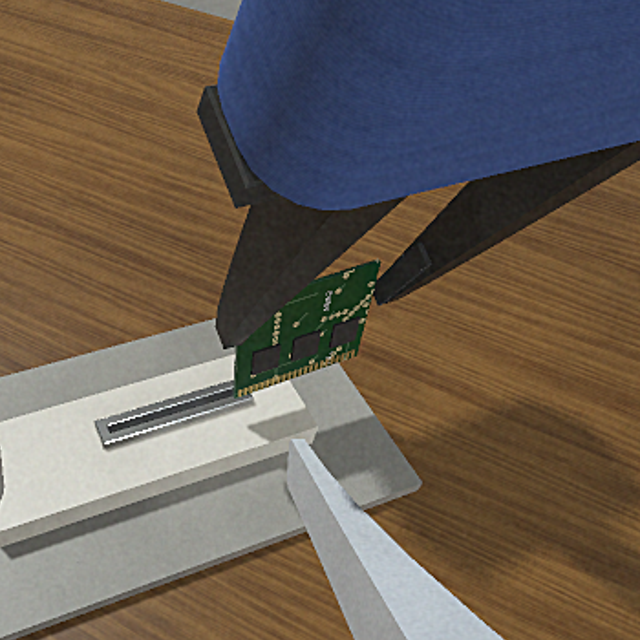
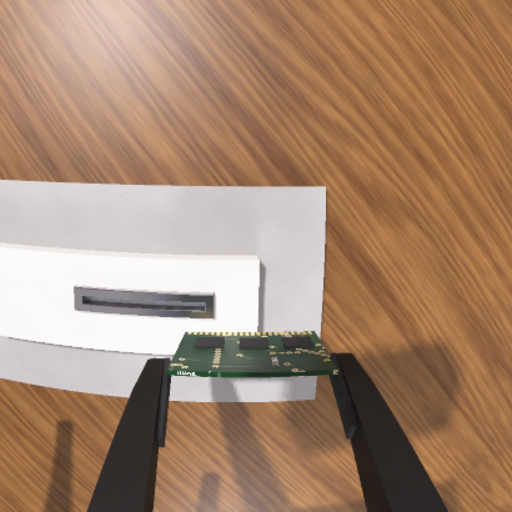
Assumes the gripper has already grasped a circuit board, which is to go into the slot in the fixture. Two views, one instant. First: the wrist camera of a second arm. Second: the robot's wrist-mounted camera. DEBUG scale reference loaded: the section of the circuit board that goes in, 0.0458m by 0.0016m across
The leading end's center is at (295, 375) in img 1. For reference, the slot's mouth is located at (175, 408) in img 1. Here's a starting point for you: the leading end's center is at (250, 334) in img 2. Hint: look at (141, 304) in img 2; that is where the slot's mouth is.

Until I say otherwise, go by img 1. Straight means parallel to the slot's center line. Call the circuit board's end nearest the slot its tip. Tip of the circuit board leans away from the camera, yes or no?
No
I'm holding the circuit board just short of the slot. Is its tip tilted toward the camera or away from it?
Toward the camera.
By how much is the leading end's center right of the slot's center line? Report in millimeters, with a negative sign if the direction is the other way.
+37.5
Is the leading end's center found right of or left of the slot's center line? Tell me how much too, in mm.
37.5 mm right
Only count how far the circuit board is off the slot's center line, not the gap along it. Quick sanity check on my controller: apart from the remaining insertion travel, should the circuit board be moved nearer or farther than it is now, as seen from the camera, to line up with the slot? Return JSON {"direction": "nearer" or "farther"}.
{"direction": "nearer"}
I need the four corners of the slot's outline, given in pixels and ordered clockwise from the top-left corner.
(107, 425), (236, 386), (240, 392), (110, 432)
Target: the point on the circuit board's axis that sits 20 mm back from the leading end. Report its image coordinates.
(302, 332)
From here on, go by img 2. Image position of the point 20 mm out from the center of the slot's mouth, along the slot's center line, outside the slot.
(131, 321)
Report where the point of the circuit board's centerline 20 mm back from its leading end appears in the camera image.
(251, 352)
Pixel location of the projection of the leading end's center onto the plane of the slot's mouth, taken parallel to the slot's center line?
(248, 325)
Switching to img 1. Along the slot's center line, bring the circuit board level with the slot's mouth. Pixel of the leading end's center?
(290, 392)
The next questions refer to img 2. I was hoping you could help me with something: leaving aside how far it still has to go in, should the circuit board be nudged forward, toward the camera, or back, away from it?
forward
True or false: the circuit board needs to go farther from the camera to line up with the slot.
False
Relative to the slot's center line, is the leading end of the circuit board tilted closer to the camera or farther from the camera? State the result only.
Farther
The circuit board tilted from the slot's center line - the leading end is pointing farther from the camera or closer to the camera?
Farther
